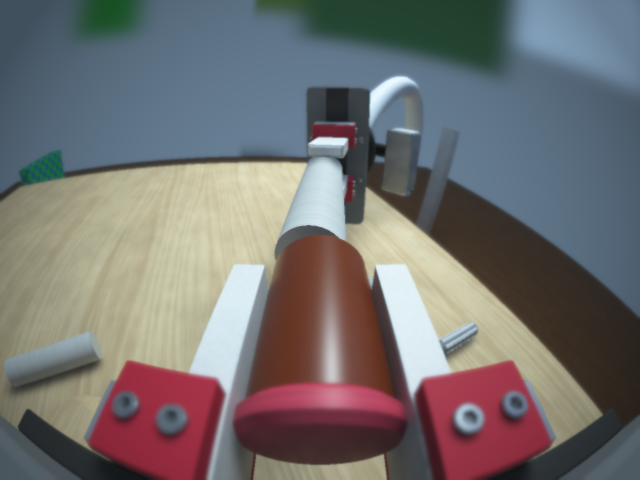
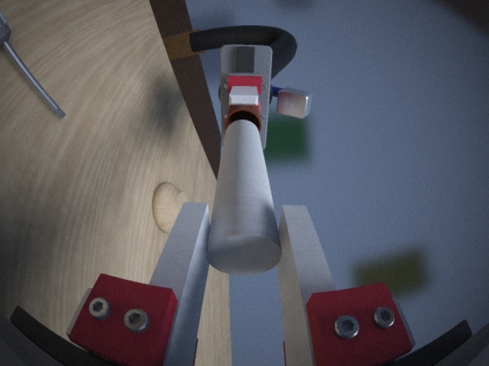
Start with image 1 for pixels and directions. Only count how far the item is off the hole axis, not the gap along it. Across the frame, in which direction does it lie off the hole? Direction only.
left
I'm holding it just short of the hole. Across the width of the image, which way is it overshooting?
To the left.
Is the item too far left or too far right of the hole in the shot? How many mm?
Left, 3.2 mm
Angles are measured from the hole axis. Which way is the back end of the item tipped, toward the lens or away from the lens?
Toward the lens
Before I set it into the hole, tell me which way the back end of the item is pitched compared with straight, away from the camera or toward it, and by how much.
Toward the camera by 2°
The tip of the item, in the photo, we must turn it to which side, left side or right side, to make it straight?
right
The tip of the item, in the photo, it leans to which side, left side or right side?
left
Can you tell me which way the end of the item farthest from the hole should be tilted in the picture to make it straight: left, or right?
Left
